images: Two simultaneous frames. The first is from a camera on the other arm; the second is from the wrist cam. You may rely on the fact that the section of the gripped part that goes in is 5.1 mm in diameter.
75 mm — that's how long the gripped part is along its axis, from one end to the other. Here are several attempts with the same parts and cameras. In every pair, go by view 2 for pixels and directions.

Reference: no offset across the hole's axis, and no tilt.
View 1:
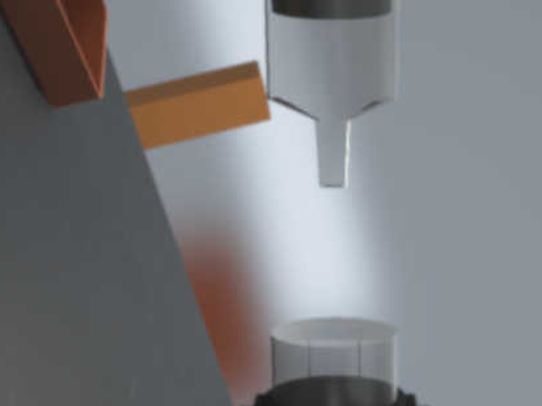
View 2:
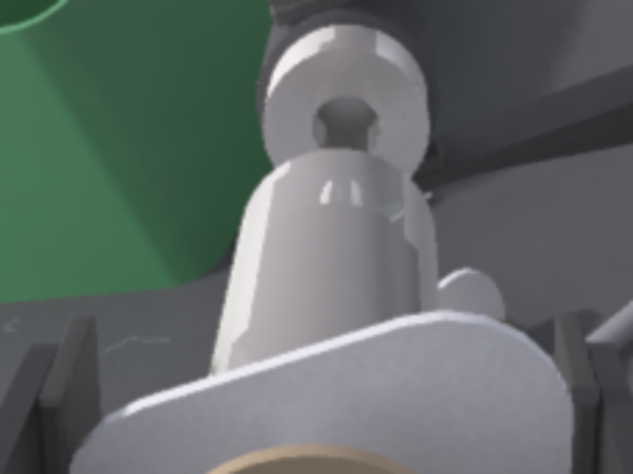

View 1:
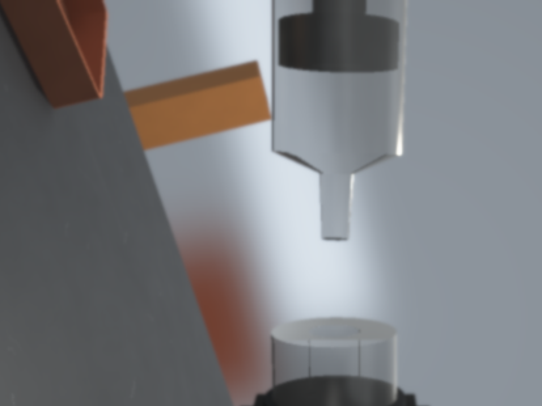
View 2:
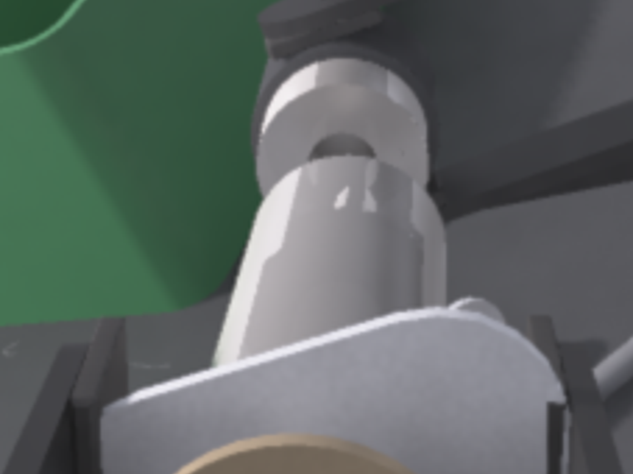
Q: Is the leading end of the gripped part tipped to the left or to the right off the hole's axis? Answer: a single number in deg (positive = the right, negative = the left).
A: 1.5

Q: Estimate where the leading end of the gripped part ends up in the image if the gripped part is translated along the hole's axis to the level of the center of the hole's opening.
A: (358, 158)

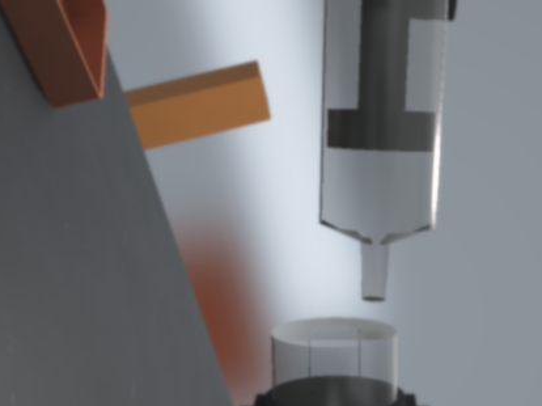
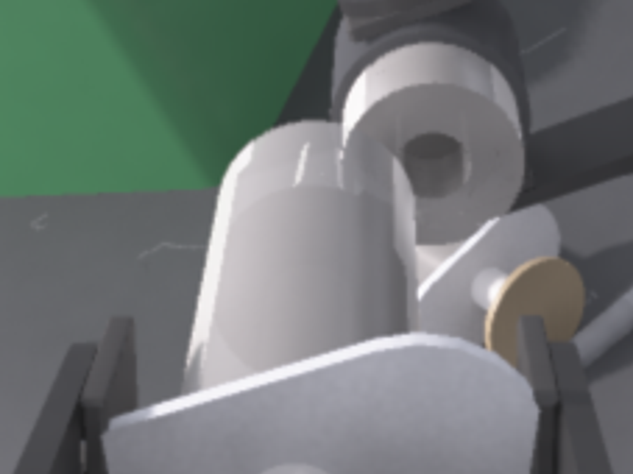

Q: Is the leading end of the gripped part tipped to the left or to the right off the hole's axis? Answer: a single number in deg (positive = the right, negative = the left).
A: -0.2

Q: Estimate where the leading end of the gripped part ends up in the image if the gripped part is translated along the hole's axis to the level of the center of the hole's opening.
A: (321, 144)
